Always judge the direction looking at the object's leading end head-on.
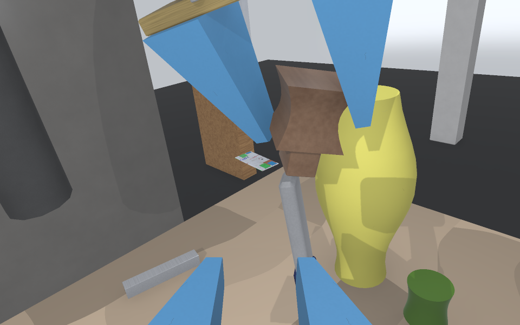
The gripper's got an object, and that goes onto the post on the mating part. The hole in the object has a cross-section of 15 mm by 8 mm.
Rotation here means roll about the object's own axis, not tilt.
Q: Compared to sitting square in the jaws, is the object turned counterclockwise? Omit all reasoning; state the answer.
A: No
